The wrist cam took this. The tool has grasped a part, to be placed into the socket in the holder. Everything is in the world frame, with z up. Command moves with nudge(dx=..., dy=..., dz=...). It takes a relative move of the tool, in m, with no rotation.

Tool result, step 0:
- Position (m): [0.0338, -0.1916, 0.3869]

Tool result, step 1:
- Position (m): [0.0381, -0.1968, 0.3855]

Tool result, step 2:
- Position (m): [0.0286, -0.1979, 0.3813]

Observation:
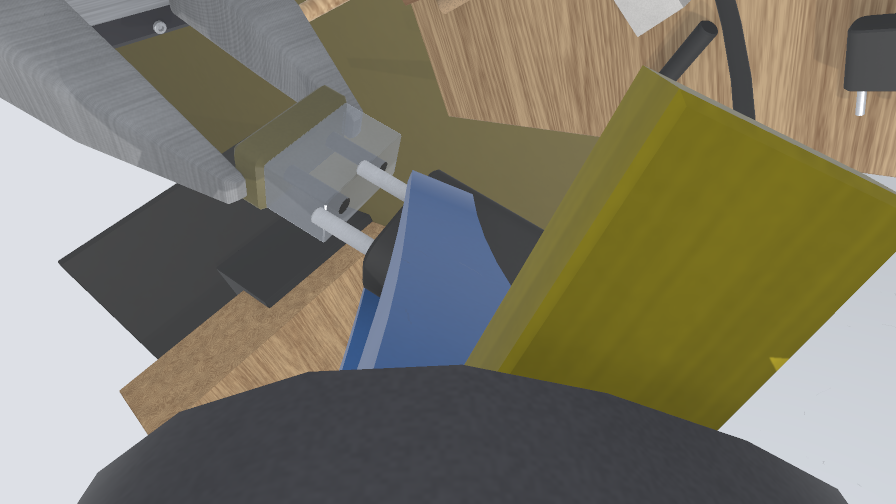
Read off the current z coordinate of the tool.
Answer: 0.3813
